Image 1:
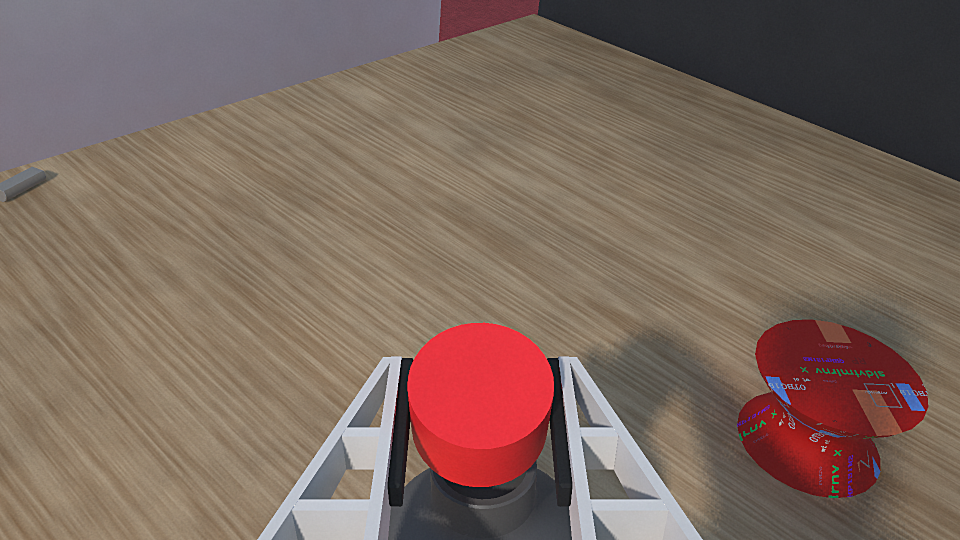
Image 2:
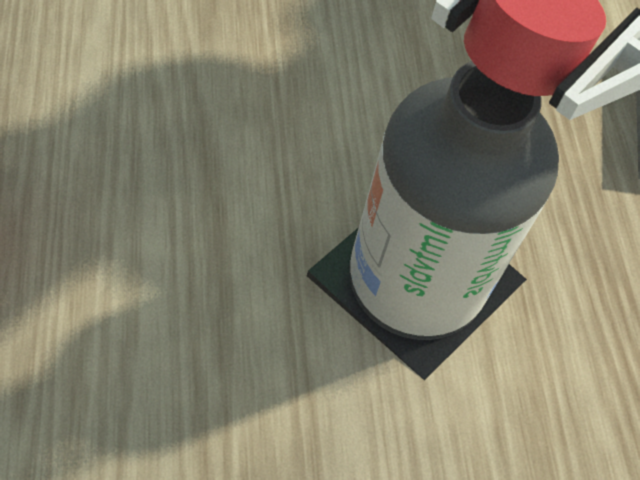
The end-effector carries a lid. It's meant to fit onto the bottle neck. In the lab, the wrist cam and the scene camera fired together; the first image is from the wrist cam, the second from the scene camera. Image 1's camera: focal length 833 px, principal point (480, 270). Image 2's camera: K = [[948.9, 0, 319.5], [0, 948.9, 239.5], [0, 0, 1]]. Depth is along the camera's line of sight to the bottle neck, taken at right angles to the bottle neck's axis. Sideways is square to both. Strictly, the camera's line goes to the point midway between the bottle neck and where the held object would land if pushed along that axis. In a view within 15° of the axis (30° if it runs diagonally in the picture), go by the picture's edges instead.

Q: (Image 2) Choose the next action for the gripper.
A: Swing the lid's back end 4° left and 14° to the near side, pivoting on its leading end. Move the lid 1.4 mm left and 1.3 mm to the near side. Then guide it straight on.
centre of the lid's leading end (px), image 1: (479, 424)
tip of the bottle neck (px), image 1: (483, 463)
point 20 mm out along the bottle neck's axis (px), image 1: (483, 399)
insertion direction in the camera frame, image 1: [0.00, 0.81, 0.59]
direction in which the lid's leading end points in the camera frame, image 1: [-0.02, 0.63, 0.78]
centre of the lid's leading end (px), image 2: (518, 56)
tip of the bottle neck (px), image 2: (496, 93)
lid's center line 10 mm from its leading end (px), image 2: (536, 23)
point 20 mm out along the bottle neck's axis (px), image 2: (518, 42)
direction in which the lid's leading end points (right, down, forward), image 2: [-0.25, 0.62, 0.74]
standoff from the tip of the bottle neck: 14.4 mm
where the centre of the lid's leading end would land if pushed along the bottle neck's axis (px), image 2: (503, 91)
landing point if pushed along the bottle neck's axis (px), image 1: (479, 469)

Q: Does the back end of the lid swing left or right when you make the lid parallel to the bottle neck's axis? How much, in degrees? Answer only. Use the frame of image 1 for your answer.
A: 1° left
